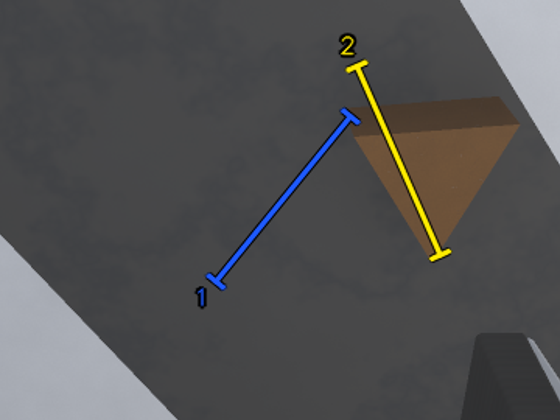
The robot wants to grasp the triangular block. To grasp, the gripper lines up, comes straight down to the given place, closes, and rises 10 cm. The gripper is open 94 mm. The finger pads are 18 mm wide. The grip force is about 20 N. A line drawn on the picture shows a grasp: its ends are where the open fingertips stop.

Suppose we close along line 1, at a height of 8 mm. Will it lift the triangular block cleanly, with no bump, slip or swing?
No
